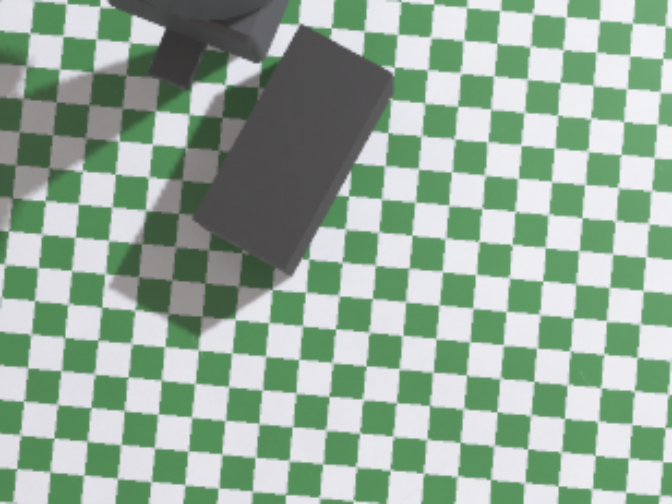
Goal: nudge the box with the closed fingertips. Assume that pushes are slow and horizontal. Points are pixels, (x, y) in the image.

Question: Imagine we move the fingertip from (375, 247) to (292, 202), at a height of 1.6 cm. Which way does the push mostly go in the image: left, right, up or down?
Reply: left

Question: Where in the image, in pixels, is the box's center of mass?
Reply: (296, 153)

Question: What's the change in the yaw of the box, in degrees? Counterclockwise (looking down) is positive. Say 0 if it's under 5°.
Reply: -19
